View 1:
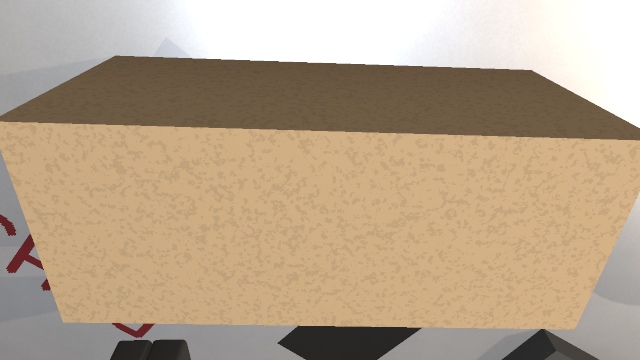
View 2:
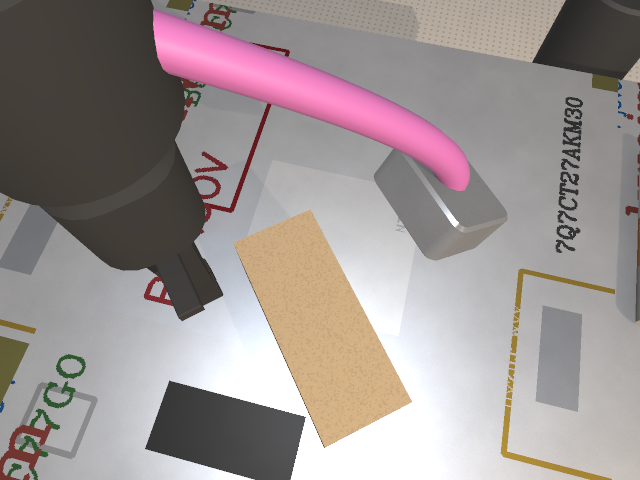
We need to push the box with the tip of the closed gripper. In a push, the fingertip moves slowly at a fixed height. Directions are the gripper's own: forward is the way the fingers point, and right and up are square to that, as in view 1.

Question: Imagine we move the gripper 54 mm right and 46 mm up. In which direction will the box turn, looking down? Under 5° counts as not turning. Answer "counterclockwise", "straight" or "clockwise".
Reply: straight
